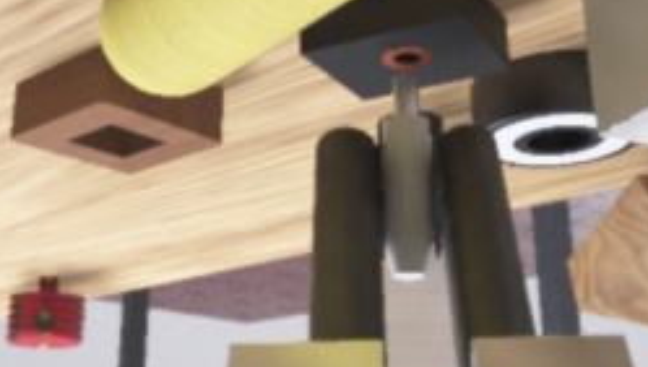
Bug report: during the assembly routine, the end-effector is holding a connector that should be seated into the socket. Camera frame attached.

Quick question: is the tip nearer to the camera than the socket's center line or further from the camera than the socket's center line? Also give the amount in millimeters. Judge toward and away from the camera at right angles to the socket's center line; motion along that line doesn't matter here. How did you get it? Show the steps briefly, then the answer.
Tip at [405, 74], socket at [406, 58]
Gap along the axis ≈ 1.9 mm
Pushed straight in, it lands at [405, 66]
Its miss has a component of 8.5 px further from the camera
Scale that way ≈ 1.97 px/mm
Offset = 8.5 / 1.97 = 4.3 mm
=> 4.3 mm further
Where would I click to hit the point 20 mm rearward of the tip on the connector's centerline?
[406, 162]
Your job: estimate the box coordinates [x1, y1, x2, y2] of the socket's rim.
[392, 52, 421, 64]
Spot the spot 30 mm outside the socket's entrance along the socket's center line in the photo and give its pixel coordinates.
[412, 194]
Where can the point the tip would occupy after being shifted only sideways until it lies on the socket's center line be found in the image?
[407, 66]
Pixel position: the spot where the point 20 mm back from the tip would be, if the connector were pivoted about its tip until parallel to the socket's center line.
[408, 162]
